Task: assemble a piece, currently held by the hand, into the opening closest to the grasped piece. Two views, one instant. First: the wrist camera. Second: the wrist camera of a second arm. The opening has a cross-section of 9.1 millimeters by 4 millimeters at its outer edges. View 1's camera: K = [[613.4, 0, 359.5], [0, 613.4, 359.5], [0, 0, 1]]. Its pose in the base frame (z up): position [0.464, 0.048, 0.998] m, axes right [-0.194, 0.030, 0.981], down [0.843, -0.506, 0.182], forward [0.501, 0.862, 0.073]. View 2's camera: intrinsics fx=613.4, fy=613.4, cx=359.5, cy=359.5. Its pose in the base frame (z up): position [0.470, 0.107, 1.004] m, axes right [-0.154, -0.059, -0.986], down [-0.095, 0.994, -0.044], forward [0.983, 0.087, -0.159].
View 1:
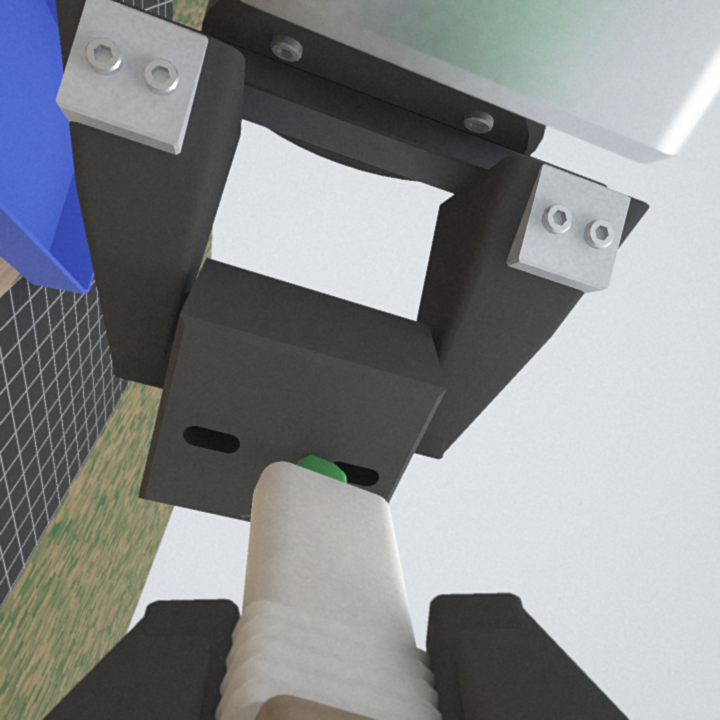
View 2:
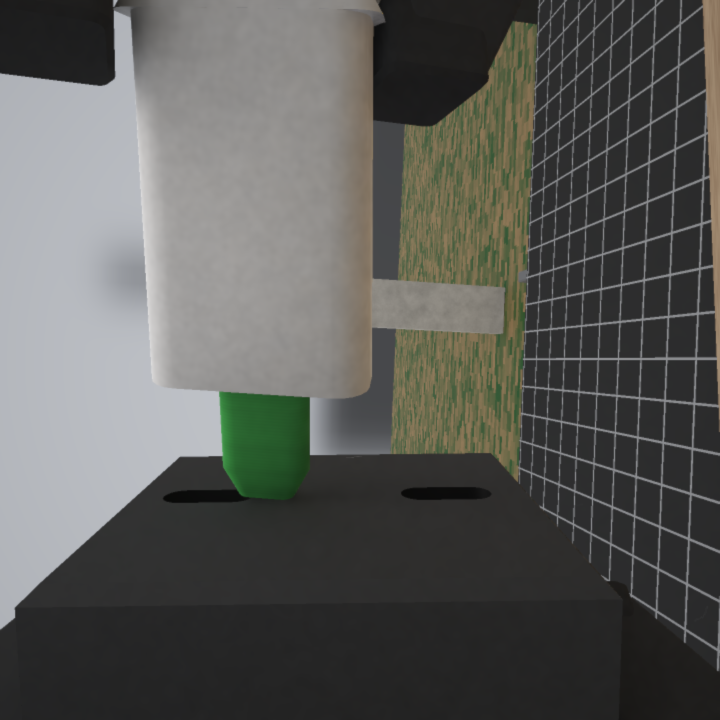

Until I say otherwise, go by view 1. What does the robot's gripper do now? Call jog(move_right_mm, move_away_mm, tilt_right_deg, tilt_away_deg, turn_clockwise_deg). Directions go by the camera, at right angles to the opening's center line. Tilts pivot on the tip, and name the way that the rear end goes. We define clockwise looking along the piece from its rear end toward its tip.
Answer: jog(5.4, 2.5, -3, 14, -6)

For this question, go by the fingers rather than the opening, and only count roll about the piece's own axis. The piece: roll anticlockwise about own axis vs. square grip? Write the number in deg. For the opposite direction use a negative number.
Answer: -25

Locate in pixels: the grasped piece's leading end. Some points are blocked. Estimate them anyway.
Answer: [320, 465]

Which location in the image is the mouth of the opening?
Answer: [353, 474]

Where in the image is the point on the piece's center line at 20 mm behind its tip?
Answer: [323, 534]

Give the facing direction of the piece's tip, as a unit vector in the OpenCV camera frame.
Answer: [-0.09, -0.29, 0.95]

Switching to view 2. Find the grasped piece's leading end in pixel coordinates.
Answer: [267, 492]

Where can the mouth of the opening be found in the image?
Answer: [209, 496]

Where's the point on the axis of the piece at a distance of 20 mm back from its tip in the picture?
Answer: [261, 294]

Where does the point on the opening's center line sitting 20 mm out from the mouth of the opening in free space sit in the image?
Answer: [202, 295]

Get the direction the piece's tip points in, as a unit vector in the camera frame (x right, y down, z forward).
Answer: [-0.03, 0.94, 0.34]

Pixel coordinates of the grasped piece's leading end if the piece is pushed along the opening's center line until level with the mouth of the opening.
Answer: [267, 497]

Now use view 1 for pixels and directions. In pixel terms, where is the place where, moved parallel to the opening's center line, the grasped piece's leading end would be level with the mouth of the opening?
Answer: [320, 463]
